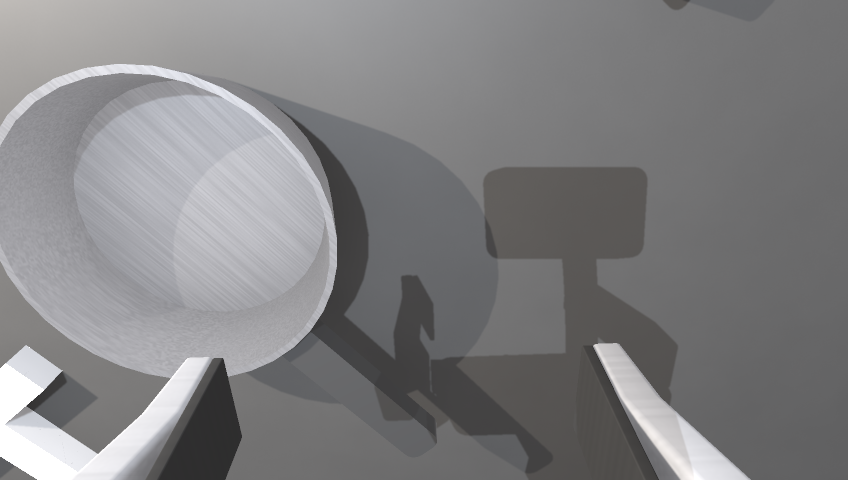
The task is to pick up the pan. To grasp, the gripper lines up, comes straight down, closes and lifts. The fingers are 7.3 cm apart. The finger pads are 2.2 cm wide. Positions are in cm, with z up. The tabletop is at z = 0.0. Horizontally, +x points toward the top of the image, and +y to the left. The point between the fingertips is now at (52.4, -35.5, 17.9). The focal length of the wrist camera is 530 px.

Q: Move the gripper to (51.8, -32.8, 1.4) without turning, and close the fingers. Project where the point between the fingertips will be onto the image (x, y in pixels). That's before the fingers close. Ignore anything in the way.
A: (357, 175)

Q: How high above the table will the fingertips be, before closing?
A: 1.4 cm

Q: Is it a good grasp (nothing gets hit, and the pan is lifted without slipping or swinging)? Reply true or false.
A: false

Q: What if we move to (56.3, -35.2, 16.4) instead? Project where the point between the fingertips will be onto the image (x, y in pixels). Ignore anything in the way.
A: (392, 193)

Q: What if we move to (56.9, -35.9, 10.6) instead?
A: (422, 110)

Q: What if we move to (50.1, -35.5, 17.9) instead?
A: (406, 471)
